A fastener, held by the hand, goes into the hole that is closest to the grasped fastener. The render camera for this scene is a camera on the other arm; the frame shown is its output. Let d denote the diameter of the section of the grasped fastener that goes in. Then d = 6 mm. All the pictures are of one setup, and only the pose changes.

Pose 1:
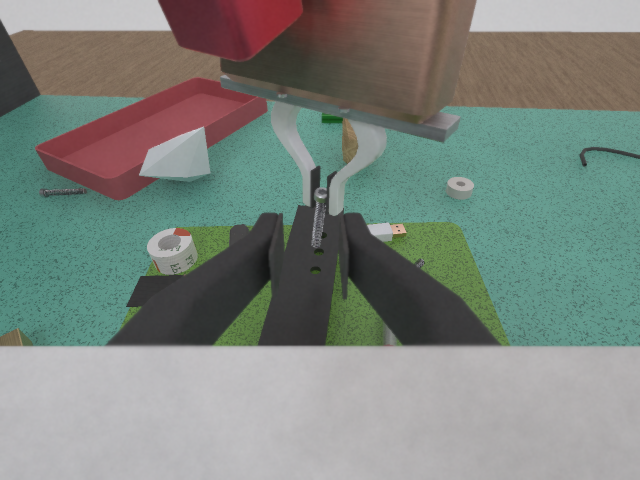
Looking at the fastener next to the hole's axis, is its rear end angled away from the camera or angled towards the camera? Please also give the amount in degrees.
Towards, 4.7°
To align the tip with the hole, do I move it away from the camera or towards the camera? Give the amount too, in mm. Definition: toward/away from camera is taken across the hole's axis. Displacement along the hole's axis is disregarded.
Towards, 1 mm

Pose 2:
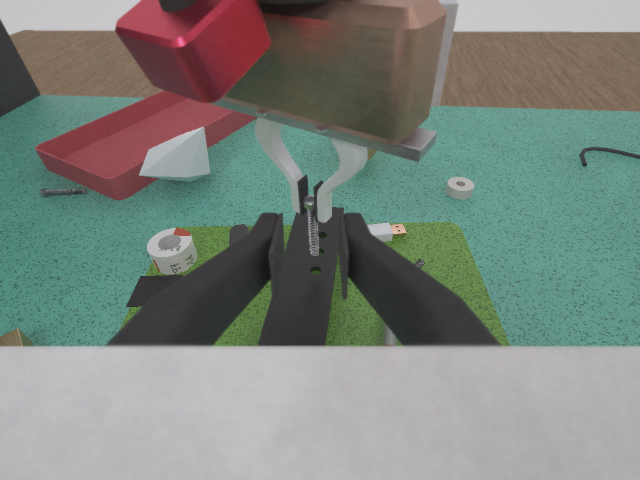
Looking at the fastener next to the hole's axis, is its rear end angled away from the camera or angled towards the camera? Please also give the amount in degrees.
0.0°
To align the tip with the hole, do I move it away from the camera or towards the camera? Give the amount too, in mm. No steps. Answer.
0 mm
